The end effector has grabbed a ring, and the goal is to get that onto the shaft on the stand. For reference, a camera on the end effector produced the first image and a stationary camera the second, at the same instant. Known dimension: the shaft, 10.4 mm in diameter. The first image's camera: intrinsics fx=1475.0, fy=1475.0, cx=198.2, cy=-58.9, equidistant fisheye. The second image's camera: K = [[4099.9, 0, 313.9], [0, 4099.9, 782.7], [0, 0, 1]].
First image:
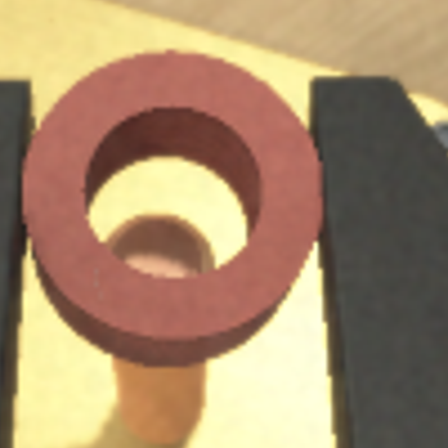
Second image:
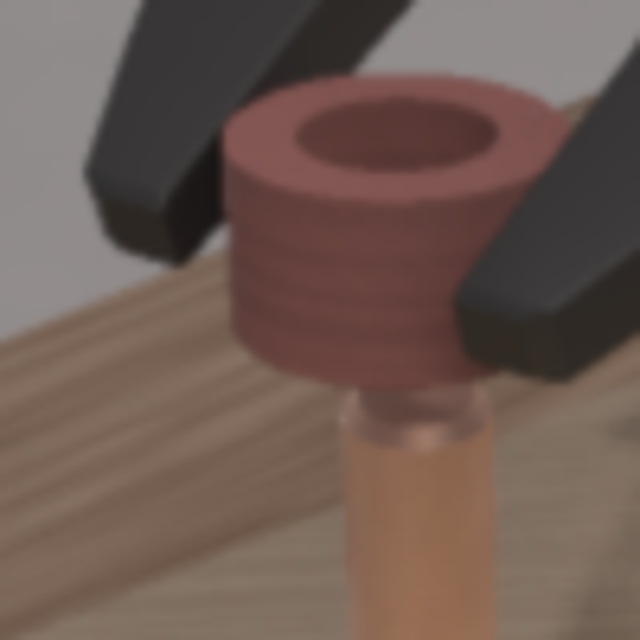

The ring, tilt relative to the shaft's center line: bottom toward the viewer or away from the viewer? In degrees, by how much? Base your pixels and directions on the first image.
5° away

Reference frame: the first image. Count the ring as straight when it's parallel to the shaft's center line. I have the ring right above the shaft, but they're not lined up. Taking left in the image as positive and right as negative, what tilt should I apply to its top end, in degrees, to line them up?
3°

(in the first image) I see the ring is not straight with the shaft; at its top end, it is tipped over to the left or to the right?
It is tipped to the right.
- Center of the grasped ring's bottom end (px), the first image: (166, 234)
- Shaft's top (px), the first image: (156, 262)
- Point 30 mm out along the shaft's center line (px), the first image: (151, 119)
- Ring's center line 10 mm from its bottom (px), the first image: (171, 202)
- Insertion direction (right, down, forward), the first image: [-0.01, 0.52, 0.85]
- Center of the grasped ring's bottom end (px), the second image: (399, 320)
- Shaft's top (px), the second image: (416, 395)
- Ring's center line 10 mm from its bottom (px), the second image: (397, 180)
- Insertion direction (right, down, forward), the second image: [0.04, 0.81, 0.59]
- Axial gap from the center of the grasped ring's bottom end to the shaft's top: 5.7 mm
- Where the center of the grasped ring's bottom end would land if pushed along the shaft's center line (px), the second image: (401, 394)
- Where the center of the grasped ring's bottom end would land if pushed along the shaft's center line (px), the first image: (166, 257)

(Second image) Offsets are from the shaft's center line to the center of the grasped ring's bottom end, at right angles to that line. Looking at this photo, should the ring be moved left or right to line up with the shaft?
It should be moved right.

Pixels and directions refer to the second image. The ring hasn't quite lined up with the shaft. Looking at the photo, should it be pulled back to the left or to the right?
It should be pulled back to the right.
